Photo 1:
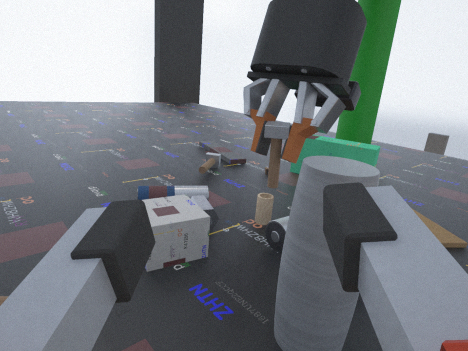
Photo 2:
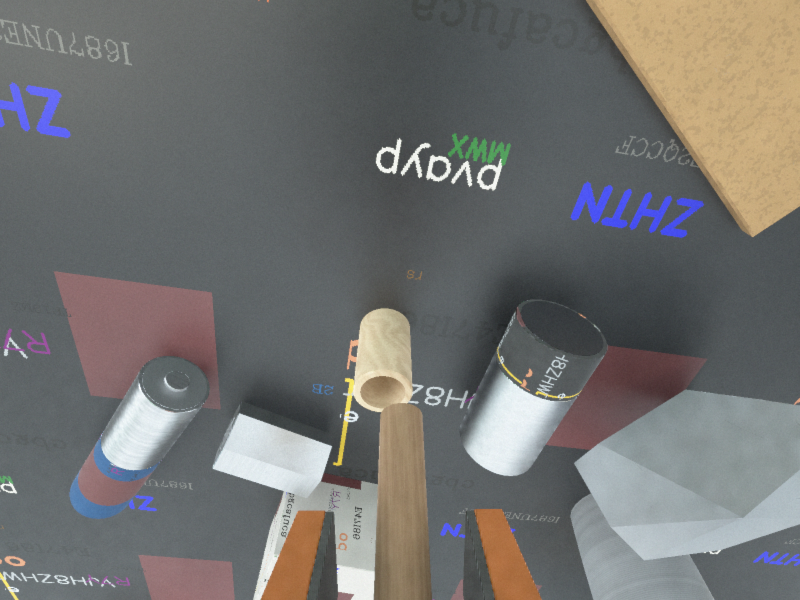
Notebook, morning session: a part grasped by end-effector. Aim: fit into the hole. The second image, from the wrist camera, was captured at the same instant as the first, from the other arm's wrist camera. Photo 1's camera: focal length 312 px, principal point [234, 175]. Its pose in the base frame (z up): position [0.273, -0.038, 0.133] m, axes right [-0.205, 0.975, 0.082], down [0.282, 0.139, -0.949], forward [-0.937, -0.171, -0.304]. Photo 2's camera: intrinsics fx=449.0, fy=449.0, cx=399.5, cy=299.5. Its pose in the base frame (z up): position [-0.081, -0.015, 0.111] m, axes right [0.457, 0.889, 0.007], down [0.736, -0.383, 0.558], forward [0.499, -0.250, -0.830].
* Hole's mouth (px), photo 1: [265, 195]
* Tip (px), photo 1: [272, 186]
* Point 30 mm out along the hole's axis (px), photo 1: [269, 165]
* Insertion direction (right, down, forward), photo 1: [-0.08, 0.95, 0.30]
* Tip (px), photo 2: [401, 416]
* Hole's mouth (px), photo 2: [382, 392]
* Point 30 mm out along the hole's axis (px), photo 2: [379, 499]
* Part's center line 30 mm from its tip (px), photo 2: [402, 548]
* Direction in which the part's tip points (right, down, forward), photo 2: [0.00, -0.62, 0.79]
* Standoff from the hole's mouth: 10.4 mm
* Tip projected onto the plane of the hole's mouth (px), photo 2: [401, 385]
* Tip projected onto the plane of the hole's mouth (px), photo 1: [271, 196]
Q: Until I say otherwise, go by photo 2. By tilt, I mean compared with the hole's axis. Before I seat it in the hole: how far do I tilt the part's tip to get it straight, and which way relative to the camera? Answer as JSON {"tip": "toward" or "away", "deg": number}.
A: {"tip": "away", "deg": 4.1}
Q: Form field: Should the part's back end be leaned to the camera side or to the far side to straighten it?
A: The back end should be leaned 4.1° to the camera side.
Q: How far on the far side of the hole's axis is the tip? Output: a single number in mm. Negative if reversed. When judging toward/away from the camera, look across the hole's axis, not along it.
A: -2.7
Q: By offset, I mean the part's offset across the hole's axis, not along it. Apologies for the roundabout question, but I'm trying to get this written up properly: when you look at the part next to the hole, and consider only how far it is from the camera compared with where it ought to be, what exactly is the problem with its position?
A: It's too close to the camera
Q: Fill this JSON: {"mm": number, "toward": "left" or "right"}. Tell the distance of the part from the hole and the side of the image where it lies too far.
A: {"mm": 4.7, "toward": "right"}
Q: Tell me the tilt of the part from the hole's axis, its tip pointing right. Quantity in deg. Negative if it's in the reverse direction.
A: 0.1
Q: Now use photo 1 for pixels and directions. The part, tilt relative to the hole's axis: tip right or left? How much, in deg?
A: Right, 2.2°
